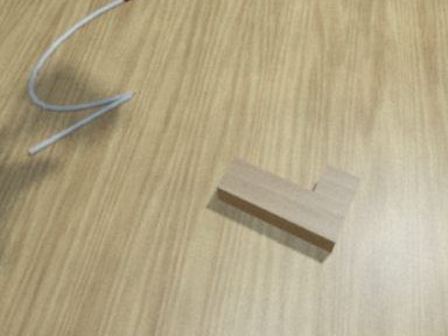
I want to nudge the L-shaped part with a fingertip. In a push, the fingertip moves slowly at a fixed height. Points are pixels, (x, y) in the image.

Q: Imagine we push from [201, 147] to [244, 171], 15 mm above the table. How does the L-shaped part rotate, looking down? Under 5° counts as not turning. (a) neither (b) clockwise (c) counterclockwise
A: a
